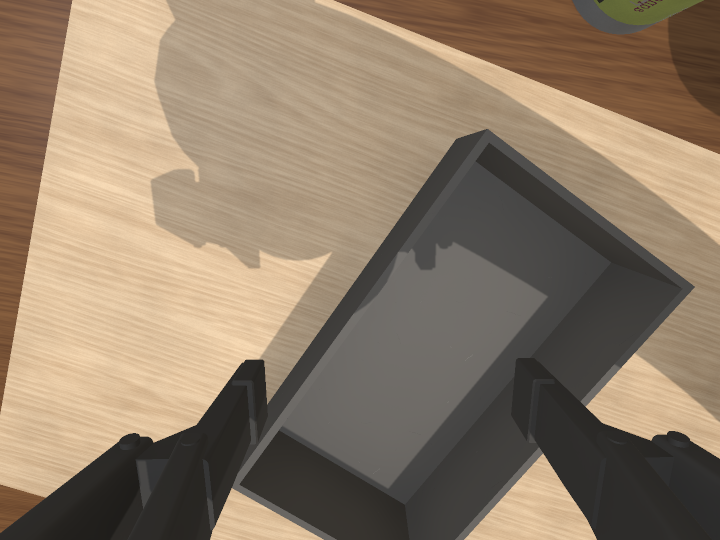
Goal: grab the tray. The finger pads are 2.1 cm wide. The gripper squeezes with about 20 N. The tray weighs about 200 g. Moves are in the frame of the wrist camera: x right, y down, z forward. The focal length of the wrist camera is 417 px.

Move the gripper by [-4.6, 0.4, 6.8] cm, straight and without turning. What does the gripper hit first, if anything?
Nothing

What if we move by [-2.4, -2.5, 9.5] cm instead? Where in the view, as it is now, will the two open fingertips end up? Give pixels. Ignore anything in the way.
[262, 300] and [414, 299]

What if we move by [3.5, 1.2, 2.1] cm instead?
[362, 403] and [578, 402]

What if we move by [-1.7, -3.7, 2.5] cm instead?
[239, 285] and [450, 283]

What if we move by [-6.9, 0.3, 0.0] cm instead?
[76, 395] and [322, 394]
